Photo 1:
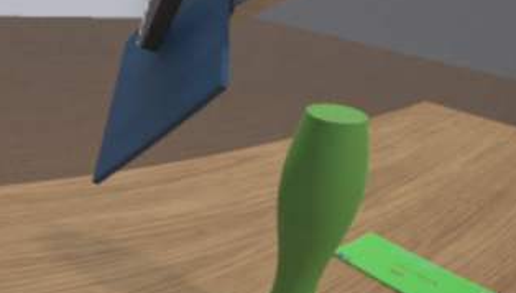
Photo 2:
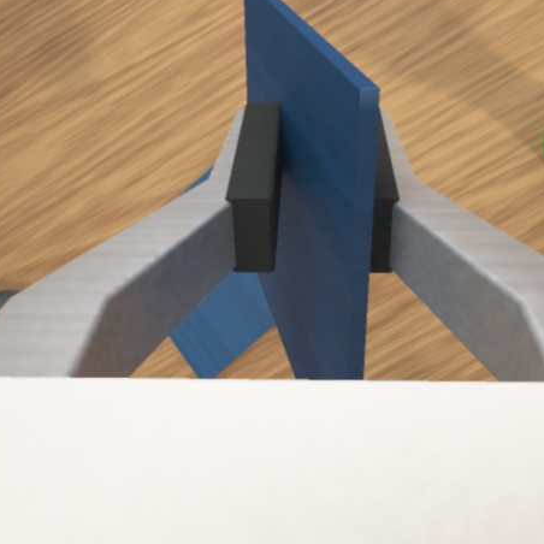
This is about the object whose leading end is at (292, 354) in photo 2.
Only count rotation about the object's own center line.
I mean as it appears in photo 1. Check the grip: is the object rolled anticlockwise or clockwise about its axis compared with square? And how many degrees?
17 deg clockwise

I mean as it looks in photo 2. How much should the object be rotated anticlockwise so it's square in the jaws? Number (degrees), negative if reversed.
-17

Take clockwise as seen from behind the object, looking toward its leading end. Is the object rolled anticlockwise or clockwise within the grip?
anticlockwise

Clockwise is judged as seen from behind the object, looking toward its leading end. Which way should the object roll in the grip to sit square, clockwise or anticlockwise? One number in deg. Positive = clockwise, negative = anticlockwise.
17
